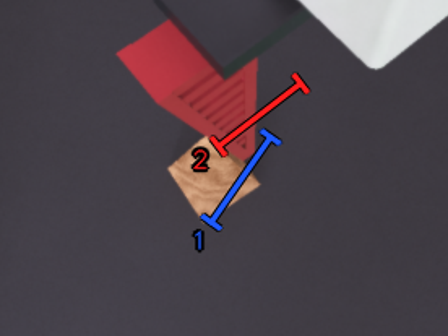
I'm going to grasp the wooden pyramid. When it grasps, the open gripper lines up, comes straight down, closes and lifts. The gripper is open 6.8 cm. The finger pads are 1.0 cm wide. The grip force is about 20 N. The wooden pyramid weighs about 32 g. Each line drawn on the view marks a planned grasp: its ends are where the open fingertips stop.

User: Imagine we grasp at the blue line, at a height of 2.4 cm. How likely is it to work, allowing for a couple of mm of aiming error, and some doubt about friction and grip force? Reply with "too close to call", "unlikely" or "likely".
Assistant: unlikely
